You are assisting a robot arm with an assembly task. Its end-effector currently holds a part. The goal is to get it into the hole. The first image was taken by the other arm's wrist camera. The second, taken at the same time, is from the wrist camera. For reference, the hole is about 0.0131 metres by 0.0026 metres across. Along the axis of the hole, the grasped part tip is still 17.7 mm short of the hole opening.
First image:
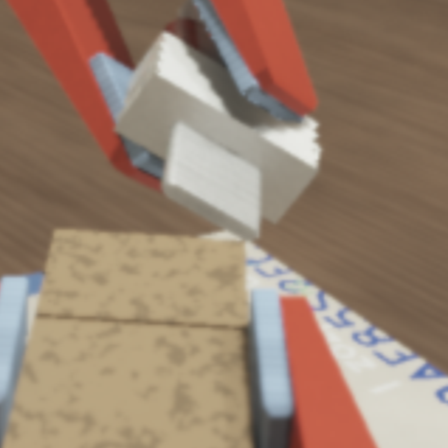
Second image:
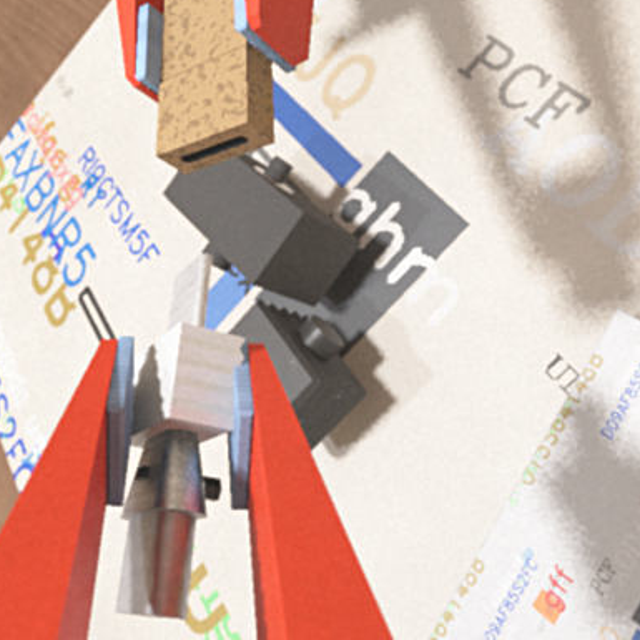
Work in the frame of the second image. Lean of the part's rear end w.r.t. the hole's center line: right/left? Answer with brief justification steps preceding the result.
Leading end at [192, 267]
30 mm back along its center line: [167, 472]
If it were straight, that would be at [186, 475]
The difference has a component of 19.1 px left
At about 7.38 px/mm, that's 19.1 / 7.38 = 2.6 mm
Its rear end leans asin(2.6 / 30) = 5° that way, so its leading end points right
Final answer: Left

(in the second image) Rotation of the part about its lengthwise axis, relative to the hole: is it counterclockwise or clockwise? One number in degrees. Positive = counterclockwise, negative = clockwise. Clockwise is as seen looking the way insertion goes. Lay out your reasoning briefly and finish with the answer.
Across its leading end, its midline runs from [187, 265] to [198, 268]
Matched to the hole, that would run from [189, 264] to [196, 269]
So it's rolled about 30° counterclockwise
Final answer: 30

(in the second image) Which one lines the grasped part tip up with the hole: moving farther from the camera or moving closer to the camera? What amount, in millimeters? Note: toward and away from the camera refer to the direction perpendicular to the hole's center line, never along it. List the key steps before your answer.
The second image: leading end at [192, 267], hole at [213, 149]
The first image: leading end at [210, 212], hole at [148, 270]
Let g be the gap along the axis, d the offset away from the second image's camera, and s the offset to the right in the second image
s ≈ -2.9 mm
In the second image it looks 18.4 mm out along the axis: 0.87 g + 0.5 d + 0.01 s = 18.4
In the first image it looks 6.9 mm out along the axis: 0.52 g - 0.65 d - 0.56 s = 6.9
Solving: g = 17.7 mm, d = 6.0 mm
Final answer: 6.0 mm closer

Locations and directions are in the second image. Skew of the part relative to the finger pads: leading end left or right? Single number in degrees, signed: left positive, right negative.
-5

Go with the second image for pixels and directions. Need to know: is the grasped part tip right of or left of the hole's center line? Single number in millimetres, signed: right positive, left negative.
-2.9

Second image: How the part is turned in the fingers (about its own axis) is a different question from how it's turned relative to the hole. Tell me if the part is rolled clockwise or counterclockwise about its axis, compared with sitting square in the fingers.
Clockwise

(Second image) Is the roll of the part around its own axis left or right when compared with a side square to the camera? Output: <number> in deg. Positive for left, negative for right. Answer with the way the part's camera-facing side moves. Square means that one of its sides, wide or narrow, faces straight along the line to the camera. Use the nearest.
-19

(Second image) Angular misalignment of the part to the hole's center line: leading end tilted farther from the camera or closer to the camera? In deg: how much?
3° farther

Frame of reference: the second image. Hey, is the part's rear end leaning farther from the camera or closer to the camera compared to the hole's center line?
Closer
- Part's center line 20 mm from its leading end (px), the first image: [218, 122]
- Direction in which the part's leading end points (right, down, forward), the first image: [-0.09, 0.40, -0.91]
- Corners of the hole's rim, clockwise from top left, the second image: [178, 157], [241, 134], [251, 141], [187, 164]
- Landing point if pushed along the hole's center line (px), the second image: [196, 167]
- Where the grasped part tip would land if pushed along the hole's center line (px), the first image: [208, 301]

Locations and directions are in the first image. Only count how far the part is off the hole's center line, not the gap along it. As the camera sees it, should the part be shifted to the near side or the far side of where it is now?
the near side

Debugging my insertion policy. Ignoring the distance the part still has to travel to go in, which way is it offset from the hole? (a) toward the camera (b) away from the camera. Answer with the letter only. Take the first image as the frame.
b
